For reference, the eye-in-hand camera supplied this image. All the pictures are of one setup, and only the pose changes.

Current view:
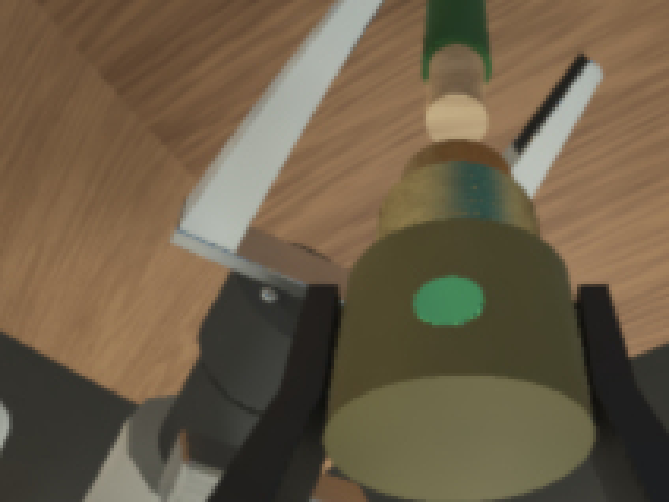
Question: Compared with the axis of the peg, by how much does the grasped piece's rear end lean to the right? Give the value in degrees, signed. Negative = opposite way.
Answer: 0
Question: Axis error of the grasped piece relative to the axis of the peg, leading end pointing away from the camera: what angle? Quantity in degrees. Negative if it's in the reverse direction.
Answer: 0
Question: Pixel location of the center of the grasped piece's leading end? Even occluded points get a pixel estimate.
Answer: (457, 187)
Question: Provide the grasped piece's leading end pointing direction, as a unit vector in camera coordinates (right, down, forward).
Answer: [0.00, -0.65, 0.76]

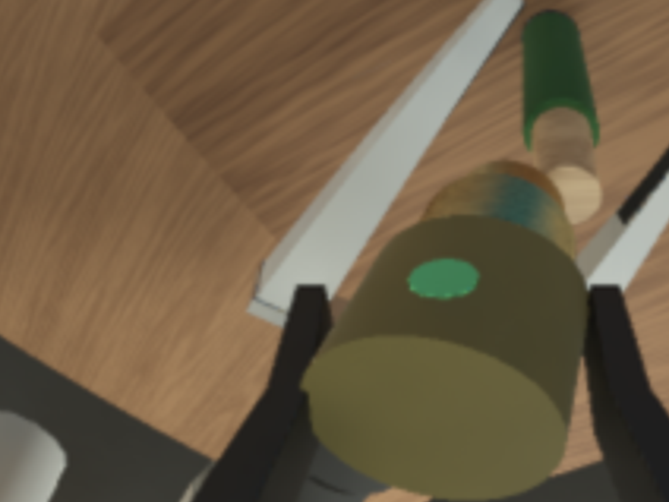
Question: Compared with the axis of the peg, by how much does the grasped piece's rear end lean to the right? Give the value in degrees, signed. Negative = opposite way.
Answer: -9
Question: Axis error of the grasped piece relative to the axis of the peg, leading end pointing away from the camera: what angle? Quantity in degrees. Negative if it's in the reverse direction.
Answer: 6
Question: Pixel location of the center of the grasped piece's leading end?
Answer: (509, 211)
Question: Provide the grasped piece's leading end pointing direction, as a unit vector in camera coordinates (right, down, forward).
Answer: [0.24, -0.53, 0.82]

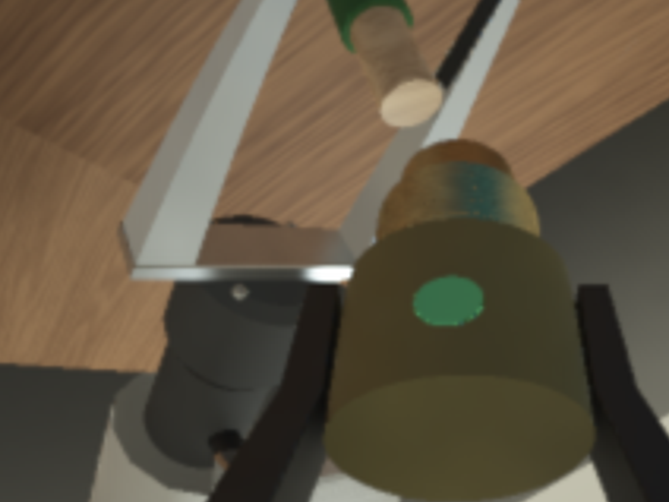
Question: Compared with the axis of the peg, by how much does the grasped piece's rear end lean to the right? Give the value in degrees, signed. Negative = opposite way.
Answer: -14
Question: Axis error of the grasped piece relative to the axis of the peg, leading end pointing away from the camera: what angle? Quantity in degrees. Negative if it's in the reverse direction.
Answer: 23
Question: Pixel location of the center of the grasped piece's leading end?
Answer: (457, 187)
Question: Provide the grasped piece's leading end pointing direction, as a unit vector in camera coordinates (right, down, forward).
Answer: [0.00, -0.65, 0.76]

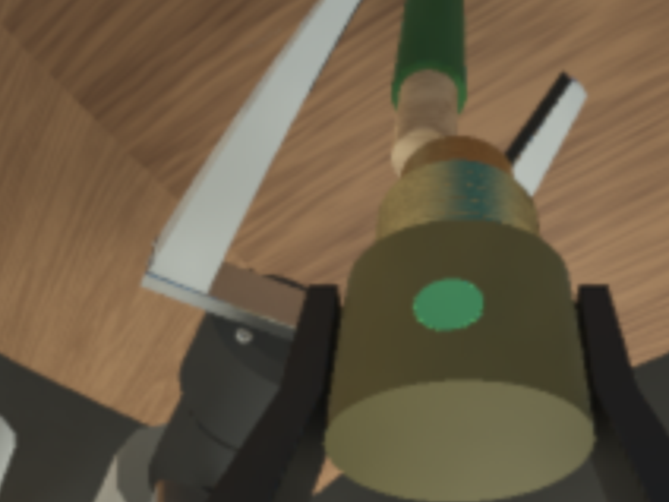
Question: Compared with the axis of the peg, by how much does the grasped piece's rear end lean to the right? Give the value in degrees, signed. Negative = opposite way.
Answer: 0
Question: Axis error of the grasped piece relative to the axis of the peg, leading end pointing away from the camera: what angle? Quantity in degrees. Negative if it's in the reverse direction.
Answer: 0
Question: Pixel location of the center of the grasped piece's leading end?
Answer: (457, 183)
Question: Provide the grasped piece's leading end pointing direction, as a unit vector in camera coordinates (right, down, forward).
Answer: [0.00, -0.67, 0.74]

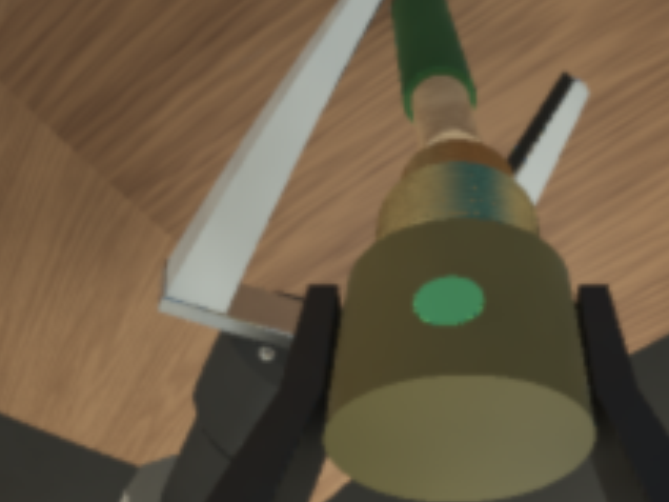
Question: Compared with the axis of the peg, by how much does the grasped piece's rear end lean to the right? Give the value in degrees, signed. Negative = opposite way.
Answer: -7
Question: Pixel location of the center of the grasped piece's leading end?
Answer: (457, 187)
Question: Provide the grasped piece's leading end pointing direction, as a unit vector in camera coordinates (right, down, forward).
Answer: [0.00, -0.65, 0.76]

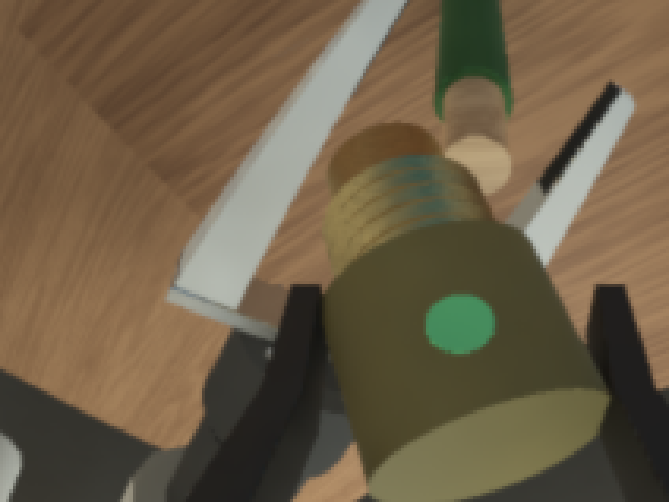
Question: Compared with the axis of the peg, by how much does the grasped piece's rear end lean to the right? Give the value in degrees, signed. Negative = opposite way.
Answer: 19
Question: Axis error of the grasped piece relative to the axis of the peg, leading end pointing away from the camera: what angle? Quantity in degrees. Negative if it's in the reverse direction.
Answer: -9
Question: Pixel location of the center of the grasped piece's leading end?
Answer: (384, 168)
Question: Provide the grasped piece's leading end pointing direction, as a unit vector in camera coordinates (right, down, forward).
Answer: [-0.31, -0.74, 0.60]

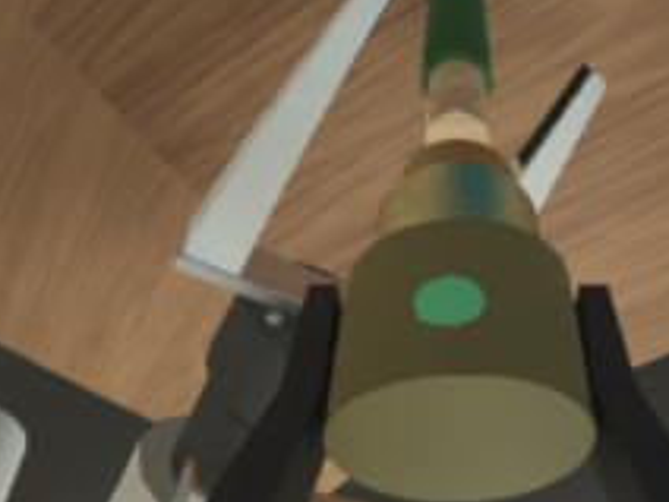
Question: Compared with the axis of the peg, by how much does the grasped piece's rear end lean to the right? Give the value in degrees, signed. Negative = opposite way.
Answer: 0
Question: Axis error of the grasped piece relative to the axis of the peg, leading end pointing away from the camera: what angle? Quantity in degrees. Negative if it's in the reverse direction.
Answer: 0
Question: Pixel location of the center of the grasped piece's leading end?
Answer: (457, 187)
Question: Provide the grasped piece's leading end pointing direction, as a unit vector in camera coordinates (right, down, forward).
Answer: [0.00, -0.65, 0.76]

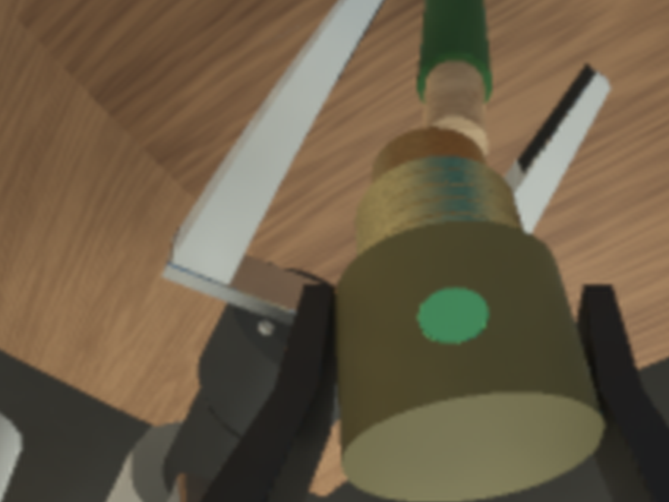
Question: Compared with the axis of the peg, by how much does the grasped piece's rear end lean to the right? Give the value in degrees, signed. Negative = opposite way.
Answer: 7
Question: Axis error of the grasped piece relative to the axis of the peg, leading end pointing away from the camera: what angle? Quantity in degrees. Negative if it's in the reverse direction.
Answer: -5
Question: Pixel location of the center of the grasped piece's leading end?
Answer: (429, 173)
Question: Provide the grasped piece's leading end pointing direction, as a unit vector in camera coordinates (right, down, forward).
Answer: [-0.12, -0.72, 0.68]
